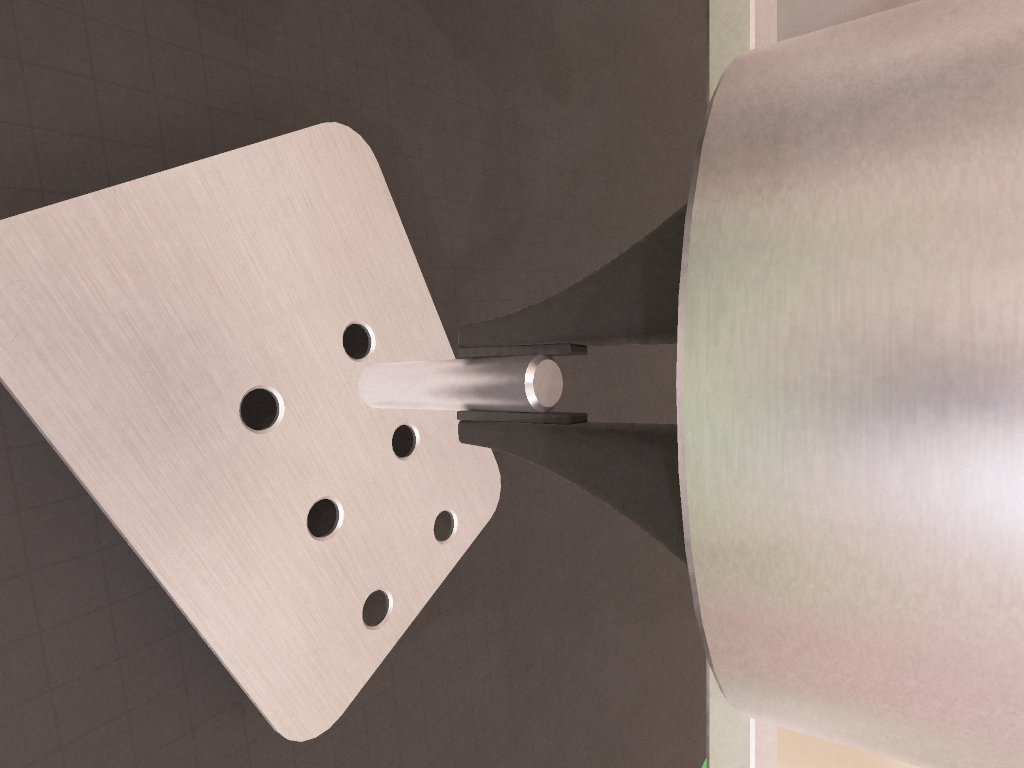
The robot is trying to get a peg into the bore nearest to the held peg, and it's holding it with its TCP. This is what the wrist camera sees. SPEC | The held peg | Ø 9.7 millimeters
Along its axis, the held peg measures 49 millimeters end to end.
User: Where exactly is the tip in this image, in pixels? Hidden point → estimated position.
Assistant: (374, 385)

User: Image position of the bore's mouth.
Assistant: (262, 409)

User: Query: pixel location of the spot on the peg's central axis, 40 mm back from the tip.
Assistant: (508, 383)

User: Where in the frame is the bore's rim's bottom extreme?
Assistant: (261, 430)

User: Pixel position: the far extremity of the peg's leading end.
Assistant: (389, 386)

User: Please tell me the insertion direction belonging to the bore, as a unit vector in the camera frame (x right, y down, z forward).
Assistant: [-0.82, 0.00, 0.58]

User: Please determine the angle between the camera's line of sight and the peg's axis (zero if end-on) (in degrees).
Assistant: 34.7°

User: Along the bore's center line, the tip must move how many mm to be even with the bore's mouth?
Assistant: 28 mm

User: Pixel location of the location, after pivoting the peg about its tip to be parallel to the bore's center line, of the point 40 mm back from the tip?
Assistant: (525, 385)

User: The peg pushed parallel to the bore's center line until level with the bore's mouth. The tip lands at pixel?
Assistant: (296, 386)

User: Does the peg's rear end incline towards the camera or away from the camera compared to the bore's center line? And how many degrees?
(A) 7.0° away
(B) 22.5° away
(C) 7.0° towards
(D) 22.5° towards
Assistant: C

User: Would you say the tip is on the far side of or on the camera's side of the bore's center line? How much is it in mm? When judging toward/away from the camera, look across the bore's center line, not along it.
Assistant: far side, 9 mm

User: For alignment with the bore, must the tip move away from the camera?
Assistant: no

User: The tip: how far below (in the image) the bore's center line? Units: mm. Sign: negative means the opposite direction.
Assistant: -6

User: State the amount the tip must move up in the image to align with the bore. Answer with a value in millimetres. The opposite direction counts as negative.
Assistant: -6
